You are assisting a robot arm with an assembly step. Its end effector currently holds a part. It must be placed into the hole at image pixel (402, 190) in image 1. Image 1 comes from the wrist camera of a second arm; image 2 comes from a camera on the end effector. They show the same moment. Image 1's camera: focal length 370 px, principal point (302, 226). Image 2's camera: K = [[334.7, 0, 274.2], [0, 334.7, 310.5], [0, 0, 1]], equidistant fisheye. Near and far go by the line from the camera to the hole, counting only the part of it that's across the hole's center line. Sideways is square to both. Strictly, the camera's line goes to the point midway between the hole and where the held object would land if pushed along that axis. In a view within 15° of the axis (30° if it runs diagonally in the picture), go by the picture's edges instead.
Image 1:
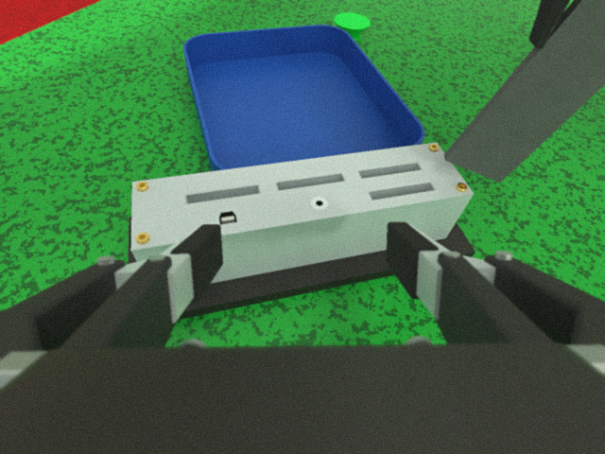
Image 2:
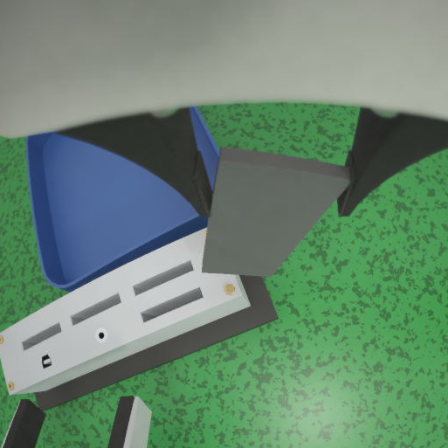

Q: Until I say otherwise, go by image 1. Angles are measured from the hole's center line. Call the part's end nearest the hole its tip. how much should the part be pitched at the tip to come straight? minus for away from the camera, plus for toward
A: -11°
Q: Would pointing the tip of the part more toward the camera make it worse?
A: Yes
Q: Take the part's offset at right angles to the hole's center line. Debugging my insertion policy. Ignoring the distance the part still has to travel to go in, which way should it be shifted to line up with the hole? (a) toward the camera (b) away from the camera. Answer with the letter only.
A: a
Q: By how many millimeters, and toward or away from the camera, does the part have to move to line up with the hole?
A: 32 mm toward the camera.
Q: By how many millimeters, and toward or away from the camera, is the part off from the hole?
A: 32 mm away from the camera.
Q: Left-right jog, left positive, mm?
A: 30 mm
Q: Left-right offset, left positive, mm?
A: -30 mm
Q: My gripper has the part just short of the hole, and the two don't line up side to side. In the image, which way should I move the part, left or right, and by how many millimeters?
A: Left, 30 mm
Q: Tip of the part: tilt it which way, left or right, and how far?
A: 13° to the right
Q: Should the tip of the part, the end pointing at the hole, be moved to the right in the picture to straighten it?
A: Yes
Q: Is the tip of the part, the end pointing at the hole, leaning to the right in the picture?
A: No
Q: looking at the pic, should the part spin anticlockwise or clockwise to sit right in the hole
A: anticlockwise
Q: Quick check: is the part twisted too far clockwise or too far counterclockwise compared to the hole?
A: clockwise
